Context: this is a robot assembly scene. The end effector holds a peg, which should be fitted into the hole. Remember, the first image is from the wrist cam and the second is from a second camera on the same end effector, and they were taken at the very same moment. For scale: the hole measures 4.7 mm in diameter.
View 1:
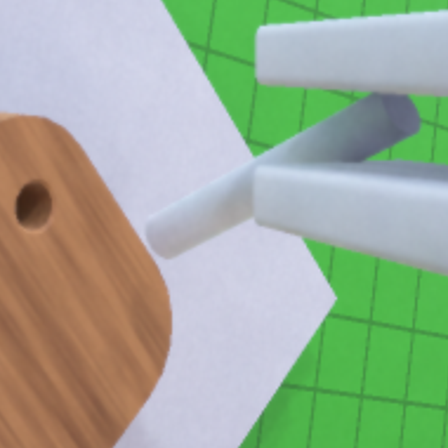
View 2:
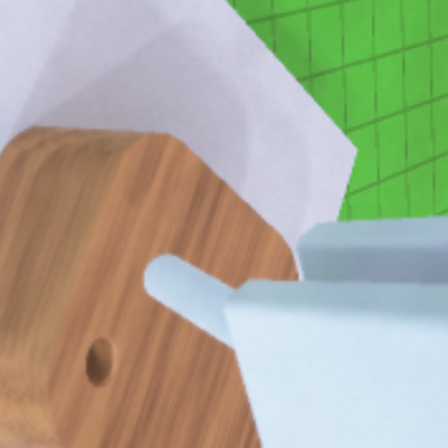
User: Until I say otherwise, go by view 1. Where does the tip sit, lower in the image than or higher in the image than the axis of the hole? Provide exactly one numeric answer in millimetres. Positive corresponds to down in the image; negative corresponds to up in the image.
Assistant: 0

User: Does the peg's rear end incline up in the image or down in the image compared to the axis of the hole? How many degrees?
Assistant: Up, 28°

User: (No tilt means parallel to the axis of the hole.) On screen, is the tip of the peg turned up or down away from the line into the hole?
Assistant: down

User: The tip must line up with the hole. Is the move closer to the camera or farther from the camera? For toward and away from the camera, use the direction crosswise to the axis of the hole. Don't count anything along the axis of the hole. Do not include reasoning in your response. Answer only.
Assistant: Closer

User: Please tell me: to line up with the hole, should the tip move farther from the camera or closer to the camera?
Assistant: Closer
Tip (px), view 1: (162, 236)
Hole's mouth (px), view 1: (35, 206)
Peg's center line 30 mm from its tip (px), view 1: (399, 109)
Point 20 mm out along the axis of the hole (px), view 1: (182, 237)
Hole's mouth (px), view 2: (102, 361)
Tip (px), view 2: (164, 276)
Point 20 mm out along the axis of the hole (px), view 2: (281, 399)
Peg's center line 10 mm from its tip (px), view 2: (219, 309)
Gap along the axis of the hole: 8 mm
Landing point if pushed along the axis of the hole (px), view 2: (97, 266)
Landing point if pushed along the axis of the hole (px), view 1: (107, 225)
